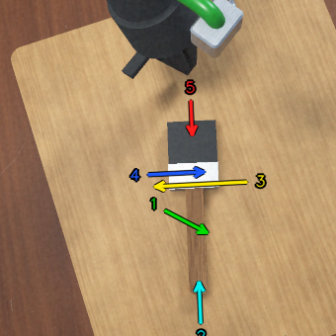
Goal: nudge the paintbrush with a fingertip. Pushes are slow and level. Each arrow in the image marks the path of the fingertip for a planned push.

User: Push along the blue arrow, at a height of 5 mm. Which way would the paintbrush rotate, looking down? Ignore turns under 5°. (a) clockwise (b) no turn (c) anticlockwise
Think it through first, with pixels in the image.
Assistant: The push goes from (148, 174) to (203, 171).
In the image, it goes mostly right.
The center of mass is at (194, 187).
The push's line passes above the center of mass.
Pushing right, above the center of mass, turns it clockwise.
Answer: a
